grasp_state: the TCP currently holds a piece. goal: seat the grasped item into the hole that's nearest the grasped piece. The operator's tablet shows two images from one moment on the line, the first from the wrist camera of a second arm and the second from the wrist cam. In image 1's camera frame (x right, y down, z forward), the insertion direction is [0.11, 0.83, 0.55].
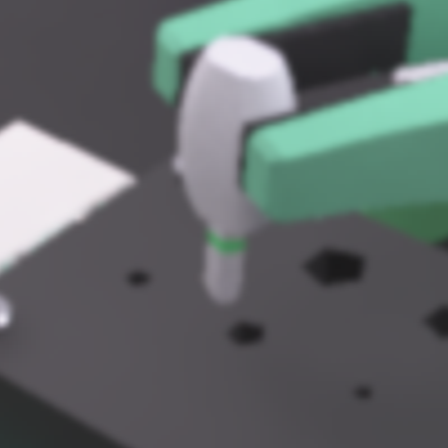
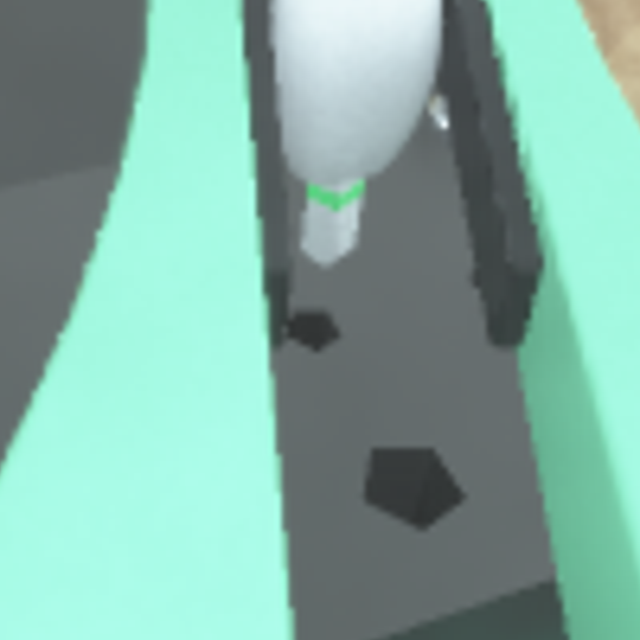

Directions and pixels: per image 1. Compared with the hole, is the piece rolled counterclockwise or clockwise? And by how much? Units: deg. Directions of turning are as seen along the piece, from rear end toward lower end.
Hard to tell from this view: somewhere between 7° clockwise and 21° counterclockwise. I'd look again from closer, or from another side.
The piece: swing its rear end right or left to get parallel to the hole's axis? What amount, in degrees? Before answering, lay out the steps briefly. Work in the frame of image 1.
Lower end at (223, 297)
30 mm back along its center line: (242, 79)
If it were straight, that would be at (214, 75)
The difference has a component of 28.1 px right
At about 9.45 px/mm, that's 28.1 / 9.45 = 3.0 mm
Its rear end leans asin(3.0 / 30) = 6° that way, so its lower end points left
=> 6° left
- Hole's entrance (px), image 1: (246, 333)
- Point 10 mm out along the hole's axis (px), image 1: (243, 263)
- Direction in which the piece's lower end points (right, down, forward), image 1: [0.01, 0.82, 0.58]
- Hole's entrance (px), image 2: (312, 328)
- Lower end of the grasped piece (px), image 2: (324, 255)
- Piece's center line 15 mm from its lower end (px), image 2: (341, 125)
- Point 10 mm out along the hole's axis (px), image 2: (330, 242)
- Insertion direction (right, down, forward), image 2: [-0.07, 0.77, 0.63]
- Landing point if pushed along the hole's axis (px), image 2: (314, 305)
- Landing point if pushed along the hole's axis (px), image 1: (224, 338)
